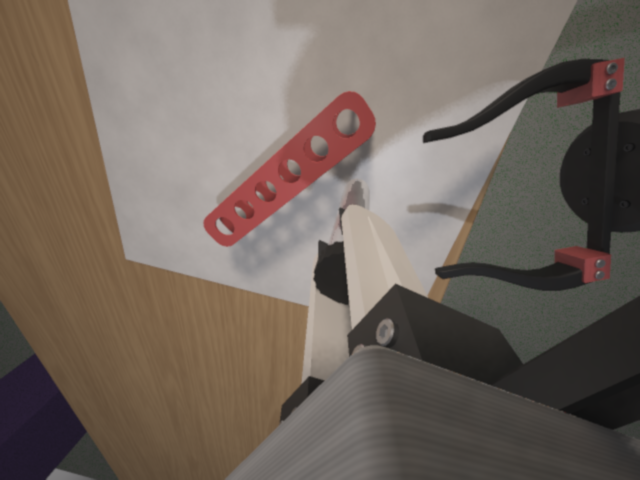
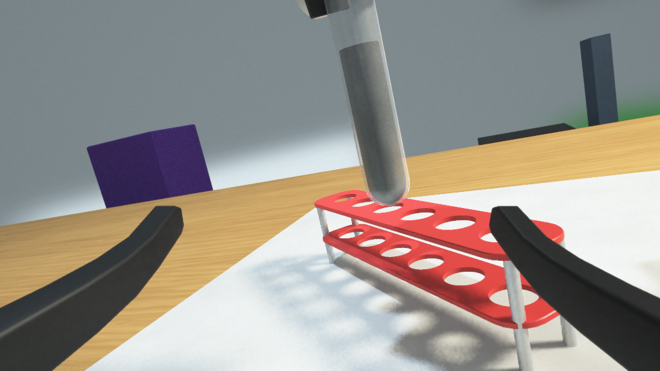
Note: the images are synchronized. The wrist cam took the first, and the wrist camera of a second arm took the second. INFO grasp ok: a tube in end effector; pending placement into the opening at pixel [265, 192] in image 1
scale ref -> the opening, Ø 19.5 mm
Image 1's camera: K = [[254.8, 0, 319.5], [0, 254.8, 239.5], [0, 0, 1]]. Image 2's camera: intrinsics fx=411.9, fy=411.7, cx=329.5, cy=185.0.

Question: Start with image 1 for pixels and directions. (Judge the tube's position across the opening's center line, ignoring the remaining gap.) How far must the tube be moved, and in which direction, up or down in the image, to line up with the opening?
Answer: 13 mm down
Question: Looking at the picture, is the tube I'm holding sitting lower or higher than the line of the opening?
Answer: higher
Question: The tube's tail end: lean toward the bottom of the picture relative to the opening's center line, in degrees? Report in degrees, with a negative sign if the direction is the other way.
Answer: 0
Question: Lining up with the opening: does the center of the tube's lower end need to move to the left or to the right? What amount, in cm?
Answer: 7.8 cm left
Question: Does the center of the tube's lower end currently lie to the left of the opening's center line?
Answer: no
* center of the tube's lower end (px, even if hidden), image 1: (356, 188)
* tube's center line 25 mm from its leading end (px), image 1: (355, 199)
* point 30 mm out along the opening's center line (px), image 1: (251, 203)
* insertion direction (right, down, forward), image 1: [0.16, -0.46, 0.88]
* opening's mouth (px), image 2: (387, 207)
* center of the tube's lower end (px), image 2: (391, 204)
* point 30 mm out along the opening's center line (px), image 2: (377, 158)
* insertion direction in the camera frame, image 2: [0.22, 0.96, 0.18]
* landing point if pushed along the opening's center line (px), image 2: (401, 256)
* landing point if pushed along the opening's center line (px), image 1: (357, 180)
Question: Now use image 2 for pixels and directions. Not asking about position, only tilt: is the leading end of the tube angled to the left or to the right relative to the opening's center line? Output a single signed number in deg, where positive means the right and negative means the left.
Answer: 0
